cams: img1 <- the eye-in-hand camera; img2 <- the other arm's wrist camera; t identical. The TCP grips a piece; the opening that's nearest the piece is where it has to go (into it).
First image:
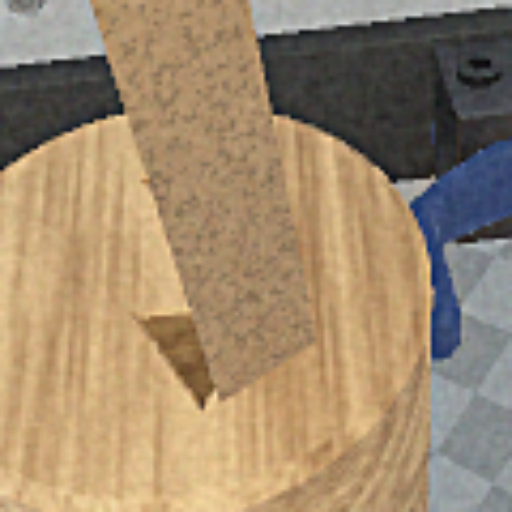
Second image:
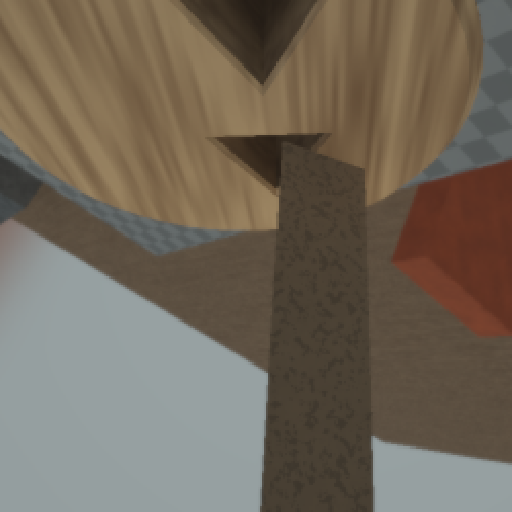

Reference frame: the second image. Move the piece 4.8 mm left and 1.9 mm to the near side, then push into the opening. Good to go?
Not yet. Swing the piece's rear end 3° right, pivoting on its tip. Roll it 28° counterclockwise, as seen from its rear end. Then make that move, and slide it straight in.
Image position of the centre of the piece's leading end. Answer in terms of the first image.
(250,350)
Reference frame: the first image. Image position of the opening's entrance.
(201,339)
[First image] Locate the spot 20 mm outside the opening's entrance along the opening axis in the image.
(168,199)
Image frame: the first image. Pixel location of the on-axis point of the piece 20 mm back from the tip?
(213,211)
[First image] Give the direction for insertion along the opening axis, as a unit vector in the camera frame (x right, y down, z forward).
[0.06, 0.63, 0.78]
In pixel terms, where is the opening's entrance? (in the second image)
(271,157)
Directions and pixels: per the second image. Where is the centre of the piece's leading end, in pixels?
(312,169)
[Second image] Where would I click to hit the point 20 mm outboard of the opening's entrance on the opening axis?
(270,315)
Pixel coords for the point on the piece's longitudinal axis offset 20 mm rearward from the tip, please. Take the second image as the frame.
(308,324)
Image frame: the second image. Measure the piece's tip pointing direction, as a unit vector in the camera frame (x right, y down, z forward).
[0.00, -0.87, 0.49]
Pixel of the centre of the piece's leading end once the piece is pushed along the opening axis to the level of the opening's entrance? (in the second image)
(312,167)
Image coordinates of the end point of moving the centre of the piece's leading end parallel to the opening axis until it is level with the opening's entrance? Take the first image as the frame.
(251,352)
